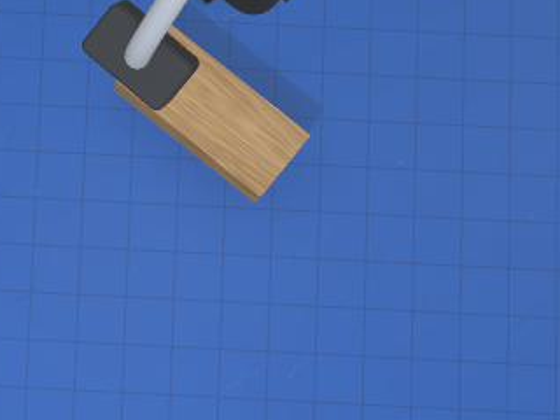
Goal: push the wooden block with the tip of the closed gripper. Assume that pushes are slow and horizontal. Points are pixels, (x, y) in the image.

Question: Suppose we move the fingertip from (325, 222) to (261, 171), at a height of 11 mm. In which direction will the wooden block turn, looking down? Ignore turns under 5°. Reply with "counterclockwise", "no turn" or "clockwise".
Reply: no turn
